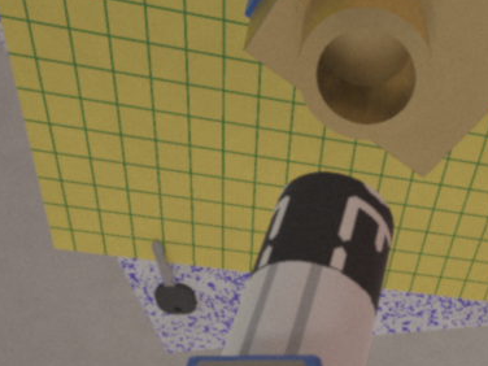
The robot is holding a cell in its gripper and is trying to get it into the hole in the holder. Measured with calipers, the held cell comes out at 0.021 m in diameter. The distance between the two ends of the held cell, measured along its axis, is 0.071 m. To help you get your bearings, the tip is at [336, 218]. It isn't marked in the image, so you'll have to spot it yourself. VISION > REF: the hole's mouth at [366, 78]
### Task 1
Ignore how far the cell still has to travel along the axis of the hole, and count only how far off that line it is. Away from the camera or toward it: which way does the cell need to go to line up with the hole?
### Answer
toward
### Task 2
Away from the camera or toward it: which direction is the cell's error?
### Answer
Away from the camera.
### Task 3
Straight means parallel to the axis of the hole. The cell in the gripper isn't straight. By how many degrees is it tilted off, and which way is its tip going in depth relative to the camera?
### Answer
5°, tip toward the camera
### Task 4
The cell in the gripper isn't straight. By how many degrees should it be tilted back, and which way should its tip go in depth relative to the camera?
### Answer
5°, tip away from the camera
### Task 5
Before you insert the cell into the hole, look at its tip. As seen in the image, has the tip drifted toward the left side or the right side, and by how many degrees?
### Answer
The right side, 10 degrees
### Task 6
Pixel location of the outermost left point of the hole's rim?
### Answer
[316, 76]
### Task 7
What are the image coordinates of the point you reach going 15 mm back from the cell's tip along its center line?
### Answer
[318, 280]
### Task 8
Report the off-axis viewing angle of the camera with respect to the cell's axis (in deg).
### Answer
44
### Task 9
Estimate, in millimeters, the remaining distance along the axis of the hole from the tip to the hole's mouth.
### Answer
45.5 mm
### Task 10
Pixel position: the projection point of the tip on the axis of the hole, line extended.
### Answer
[368, 207]
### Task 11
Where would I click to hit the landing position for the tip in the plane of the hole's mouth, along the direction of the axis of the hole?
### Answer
[340, 89]
